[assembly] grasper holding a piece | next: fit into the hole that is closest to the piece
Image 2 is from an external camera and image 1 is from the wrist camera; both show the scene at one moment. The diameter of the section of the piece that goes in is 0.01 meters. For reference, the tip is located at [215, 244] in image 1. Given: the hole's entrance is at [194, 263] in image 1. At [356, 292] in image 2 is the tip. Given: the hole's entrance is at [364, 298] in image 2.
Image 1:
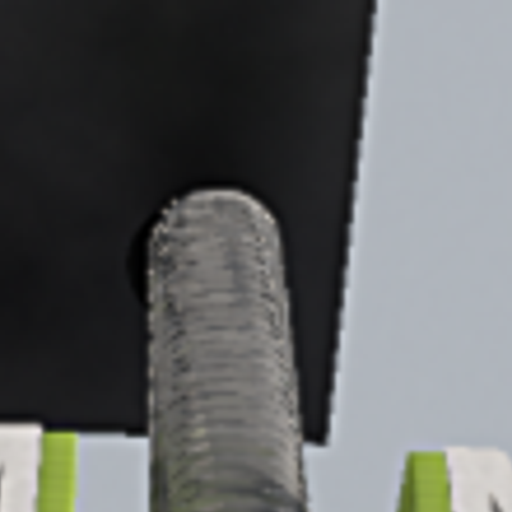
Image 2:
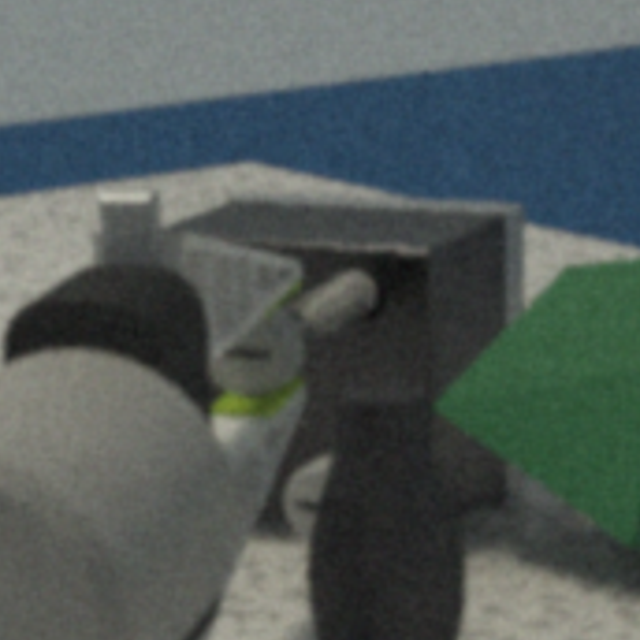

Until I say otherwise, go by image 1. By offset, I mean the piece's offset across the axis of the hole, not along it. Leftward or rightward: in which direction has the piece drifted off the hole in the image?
Rightward
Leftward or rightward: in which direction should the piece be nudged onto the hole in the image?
Leftward
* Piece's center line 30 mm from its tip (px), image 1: [225, 455]
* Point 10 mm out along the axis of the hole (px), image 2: [345, 307]
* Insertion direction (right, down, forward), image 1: [0.09, -0.47, 0.88]
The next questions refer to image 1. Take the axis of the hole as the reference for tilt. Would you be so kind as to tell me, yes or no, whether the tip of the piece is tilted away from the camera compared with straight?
No
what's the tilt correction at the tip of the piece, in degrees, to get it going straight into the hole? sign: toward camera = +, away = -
-3°
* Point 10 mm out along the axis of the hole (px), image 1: [196, 319]
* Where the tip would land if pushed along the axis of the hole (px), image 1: [215, 242]
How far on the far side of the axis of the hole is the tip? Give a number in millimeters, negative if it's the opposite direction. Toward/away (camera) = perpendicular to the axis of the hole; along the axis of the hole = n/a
-1.7
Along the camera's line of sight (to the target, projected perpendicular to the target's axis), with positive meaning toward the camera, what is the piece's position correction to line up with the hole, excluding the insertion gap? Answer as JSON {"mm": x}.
{"mm": -1.7}
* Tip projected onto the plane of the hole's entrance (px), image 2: [357, 291]
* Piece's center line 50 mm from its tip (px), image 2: [264, 341]
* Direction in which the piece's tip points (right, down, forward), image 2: [0.43, -0.29, 0.85]
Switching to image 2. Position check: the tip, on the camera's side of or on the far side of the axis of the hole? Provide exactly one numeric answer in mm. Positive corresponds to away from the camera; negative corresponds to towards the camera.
1.0
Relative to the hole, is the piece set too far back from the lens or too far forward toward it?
Too far back from the lens, 1.0 mm.
